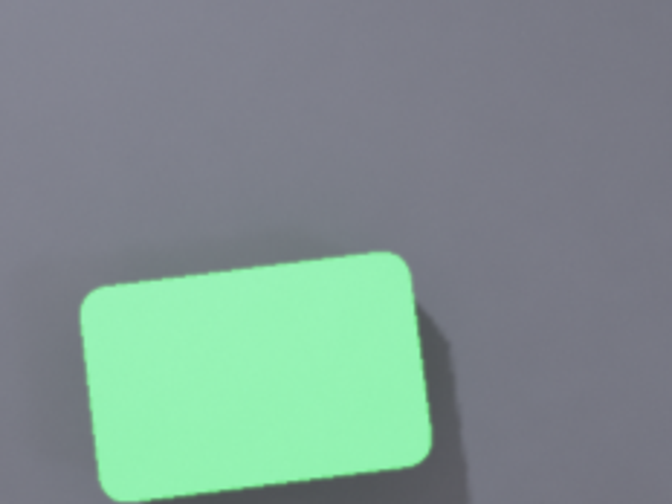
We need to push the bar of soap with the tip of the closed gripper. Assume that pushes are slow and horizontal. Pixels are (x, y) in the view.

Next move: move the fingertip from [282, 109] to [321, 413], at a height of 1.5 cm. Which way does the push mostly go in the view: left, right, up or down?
down

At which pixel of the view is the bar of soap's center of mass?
[257, 375]

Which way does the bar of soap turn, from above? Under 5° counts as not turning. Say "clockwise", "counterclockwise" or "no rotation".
clockwise
